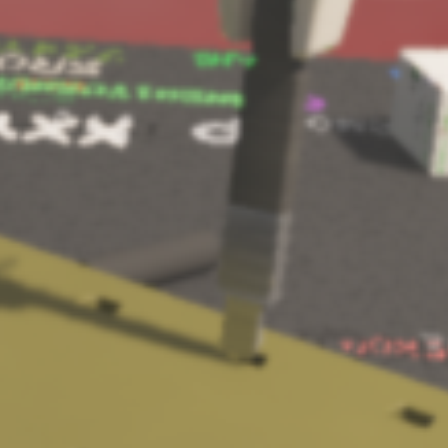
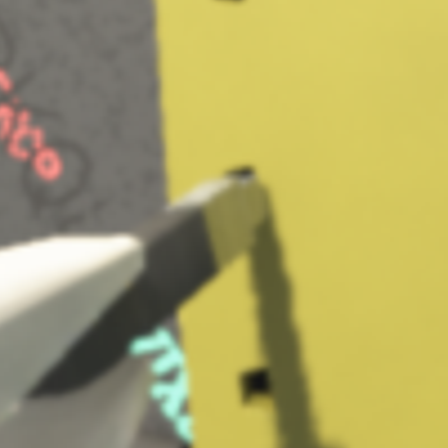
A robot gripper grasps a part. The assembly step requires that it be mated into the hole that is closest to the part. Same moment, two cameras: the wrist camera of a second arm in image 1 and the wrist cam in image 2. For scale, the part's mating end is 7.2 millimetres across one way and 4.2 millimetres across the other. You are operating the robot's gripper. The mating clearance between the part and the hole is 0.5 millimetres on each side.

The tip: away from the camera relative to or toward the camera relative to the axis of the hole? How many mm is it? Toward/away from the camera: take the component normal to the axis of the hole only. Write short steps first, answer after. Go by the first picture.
The first picture: tip at (240, 353), hole at (248, 356)
The second picture: tip at (253, 194), hole at (240, 192)
Let g be the gap along the axis, d the offset away from the first picture's camera, and s the offset to the right in the first picture
s ≈ -1.4 mm
In the first picture it looks 0.3 mm out along the axis: 0.89 g + 0.46 d = 0.3
In the second picture it looks -1.2 mm out along the axis: 0.31 g + 0.93 d - 0.22 s = -1.2
Solving: g = 1.4 mm, d = -2.1 mm
Answer: 2.1 mm toward
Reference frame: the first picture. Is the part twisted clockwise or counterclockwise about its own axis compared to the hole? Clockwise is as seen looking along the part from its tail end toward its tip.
counterclockwise
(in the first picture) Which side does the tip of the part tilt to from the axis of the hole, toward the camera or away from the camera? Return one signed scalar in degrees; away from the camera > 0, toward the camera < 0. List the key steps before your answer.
If it were straight, the part would be seen about 62° from end-on
It's seen about 68° from end-on
Its tail end leans 68 - 62 = 6° away from the camera, so its tip points toward the camera
Answer: -6
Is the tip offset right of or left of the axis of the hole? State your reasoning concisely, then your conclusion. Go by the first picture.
Tip at (240, 353), hole at (248, 356)
Gap along the axis ≈ 1.4 mm
Pushed straight in, it lands at (240, 360)
Its miss has a component of 7.7 px left
Scale that way ≈ 5.45 px/mm
Offset = 7.7 / 5.45 = 1.4 mm
Answer: left
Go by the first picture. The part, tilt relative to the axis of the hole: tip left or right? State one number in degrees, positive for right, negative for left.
-3
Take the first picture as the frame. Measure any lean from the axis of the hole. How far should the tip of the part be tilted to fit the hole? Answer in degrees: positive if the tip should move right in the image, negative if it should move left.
+3°
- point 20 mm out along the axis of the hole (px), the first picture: (256, 257)
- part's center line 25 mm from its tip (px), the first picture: (257, 223)
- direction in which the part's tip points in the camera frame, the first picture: [-0.10, 0.92, 0.37]
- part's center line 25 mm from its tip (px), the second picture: (198, 237)
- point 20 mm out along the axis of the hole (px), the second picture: (210, 223)
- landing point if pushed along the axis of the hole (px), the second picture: (255, 192)
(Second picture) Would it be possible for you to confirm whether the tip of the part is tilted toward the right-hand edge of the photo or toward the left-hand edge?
It is tilted toward the right-hand edge.
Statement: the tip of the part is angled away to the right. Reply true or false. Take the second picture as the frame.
true
